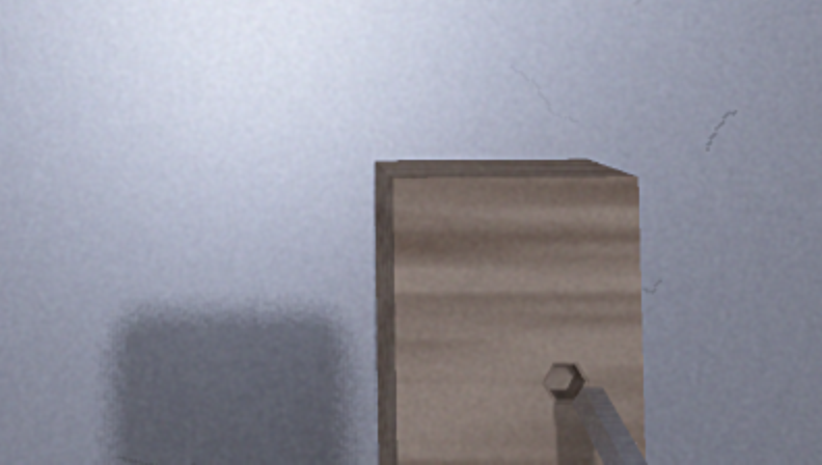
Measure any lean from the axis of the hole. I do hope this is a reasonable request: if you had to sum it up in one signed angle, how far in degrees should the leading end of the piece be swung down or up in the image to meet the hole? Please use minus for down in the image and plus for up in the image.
-13.6°
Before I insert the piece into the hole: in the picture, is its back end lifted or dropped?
Dropped
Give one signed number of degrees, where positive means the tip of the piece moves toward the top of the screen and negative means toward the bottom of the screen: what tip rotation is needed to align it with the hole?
-13.6
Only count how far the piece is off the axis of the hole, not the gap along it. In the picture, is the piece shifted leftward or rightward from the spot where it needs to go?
It's shifted rightward.
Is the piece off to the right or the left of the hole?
It's off to the right.
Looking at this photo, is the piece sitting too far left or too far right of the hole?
It's sitting too far right.
